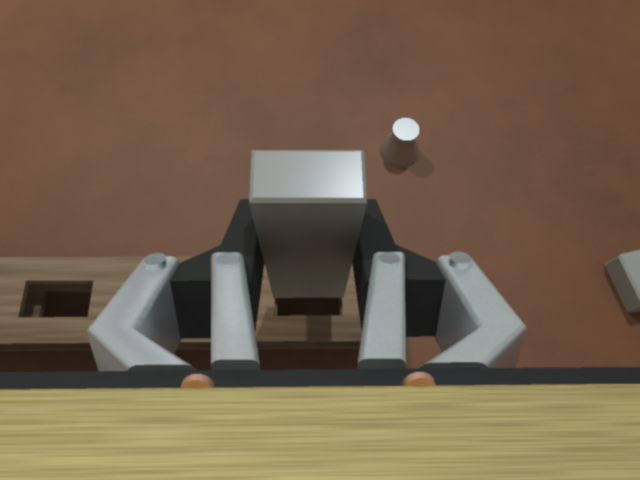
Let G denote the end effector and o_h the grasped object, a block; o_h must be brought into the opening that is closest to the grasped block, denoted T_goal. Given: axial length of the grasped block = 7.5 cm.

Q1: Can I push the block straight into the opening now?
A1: Yes. It's lined up and straight, so guide it straight in.
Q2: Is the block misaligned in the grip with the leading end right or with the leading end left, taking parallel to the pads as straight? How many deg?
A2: 0°
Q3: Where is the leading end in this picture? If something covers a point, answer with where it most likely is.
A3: [308, 280]
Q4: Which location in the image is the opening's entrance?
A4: [308, 297]
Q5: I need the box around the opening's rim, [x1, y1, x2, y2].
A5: [274, 279, 342, 315]
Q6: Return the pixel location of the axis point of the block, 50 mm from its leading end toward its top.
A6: [308, 222]
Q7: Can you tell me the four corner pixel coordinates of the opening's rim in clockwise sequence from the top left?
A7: [275, 279], [341, 279], [342, 315], [274, 315]
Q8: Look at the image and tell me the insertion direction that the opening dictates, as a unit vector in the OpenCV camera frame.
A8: [-0.02, 0.37, 0.93]
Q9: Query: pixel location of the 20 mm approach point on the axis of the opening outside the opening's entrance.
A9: [308, 282]
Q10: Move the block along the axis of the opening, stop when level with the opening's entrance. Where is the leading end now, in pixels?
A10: [308, 297]
